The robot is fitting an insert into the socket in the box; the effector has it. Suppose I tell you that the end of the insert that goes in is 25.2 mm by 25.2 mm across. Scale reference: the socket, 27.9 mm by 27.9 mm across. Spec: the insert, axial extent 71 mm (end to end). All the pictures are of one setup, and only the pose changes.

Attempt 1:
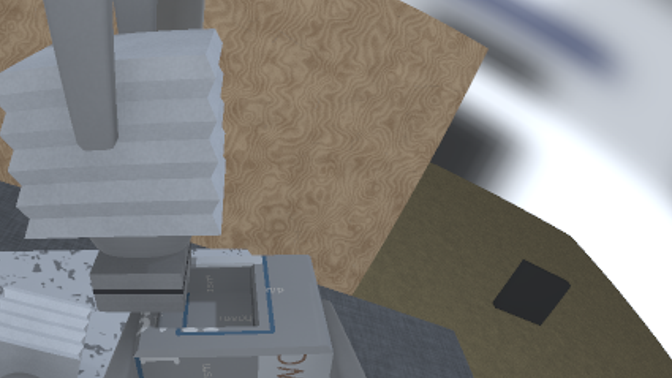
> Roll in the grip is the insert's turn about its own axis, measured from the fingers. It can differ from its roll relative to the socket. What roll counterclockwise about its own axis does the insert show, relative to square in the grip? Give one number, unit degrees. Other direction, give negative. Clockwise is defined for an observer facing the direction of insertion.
1
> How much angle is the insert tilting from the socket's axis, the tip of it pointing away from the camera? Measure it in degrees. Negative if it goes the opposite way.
-1
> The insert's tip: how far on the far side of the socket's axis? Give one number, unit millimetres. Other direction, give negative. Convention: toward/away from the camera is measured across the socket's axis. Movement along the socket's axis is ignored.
5.7

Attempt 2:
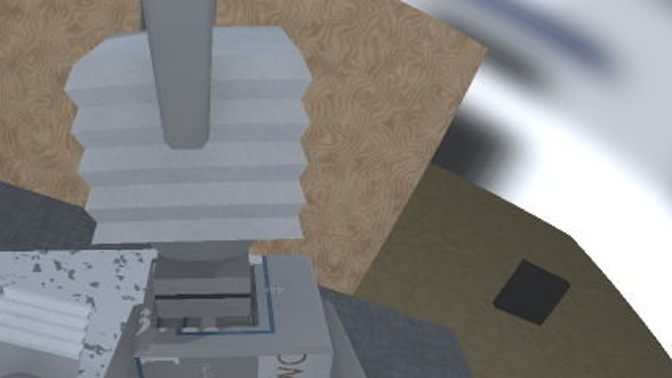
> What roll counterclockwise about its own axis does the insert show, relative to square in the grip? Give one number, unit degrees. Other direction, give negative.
0
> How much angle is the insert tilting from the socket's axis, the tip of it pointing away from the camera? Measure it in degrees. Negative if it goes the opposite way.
0
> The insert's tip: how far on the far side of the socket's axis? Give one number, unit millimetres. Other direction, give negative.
0.0

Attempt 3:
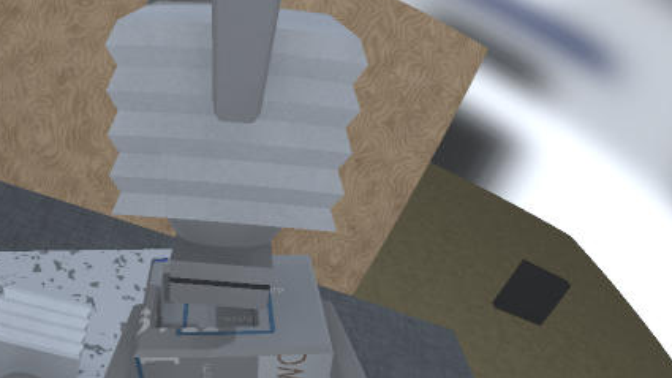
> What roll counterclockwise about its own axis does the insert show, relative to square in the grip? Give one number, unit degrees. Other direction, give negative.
-3
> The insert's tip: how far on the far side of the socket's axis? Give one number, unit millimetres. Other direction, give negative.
-3.4

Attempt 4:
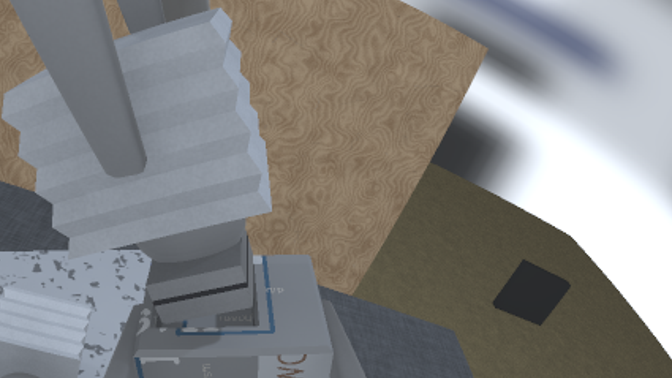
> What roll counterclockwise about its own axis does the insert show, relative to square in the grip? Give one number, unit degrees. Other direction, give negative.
2
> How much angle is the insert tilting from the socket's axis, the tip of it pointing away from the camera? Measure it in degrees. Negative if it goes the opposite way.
-3
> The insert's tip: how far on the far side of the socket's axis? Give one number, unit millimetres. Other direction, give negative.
-3.4

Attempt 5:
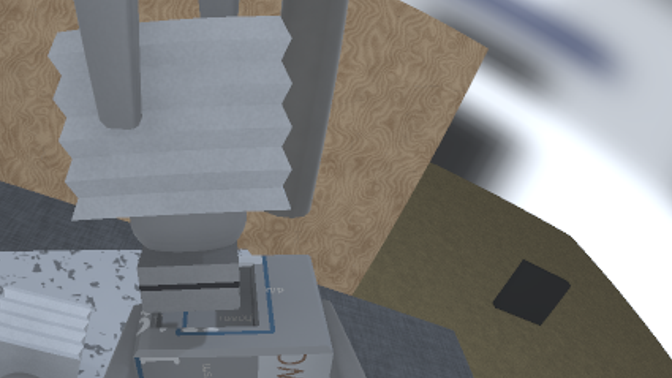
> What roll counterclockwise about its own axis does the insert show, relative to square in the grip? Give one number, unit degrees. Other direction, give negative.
22
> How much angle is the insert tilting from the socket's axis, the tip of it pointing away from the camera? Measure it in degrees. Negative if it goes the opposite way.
-7
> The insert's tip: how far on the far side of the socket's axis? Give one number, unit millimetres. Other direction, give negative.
-4.6

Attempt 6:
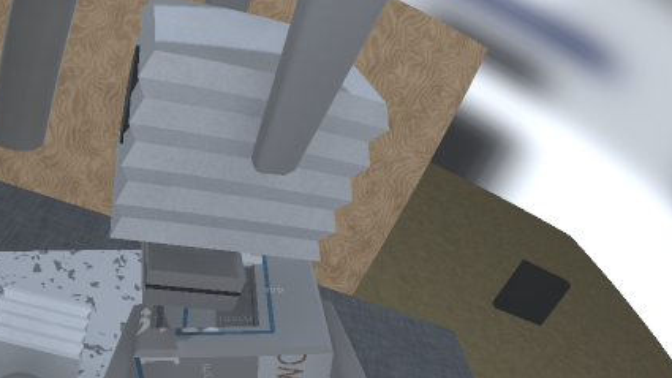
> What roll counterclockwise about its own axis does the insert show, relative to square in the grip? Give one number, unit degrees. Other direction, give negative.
-8
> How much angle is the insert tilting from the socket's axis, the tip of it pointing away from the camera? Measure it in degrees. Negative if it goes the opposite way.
9
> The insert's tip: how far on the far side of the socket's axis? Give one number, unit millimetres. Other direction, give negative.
0.8
